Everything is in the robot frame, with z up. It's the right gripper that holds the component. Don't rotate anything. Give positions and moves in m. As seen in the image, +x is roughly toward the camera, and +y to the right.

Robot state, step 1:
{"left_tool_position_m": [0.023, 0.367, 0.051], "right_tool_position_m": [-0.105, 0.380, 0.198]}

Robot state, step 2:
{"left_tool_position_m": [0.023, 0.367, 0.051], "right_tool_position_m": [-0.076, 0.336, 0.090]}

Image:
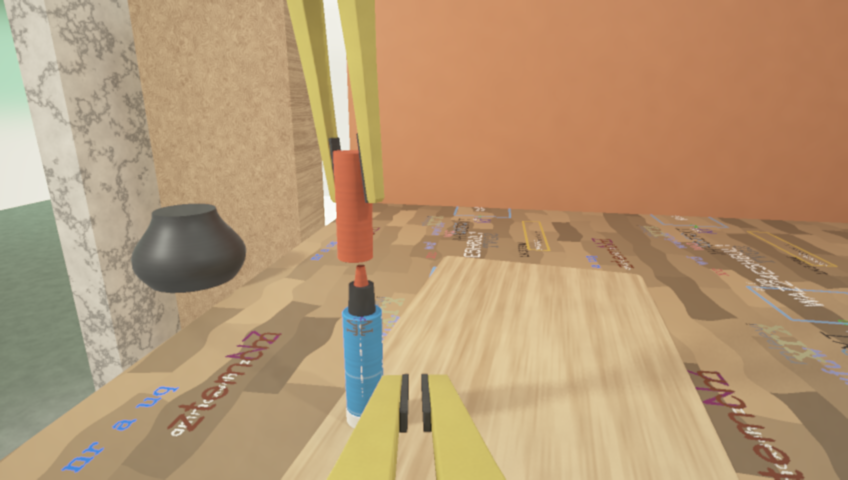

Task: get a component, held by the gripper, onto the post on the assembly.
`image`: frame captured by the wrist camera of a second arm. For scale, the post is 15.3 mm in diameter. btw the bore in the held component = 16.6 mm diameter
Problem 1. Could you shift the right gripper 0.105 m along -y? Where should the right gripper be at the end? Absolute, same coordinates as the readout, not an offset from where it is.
[-0.076, 0.231, 0.090]

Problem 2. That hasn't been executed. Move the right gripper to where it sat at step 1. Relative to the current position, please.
[-0.029, 0.044, 0.108]
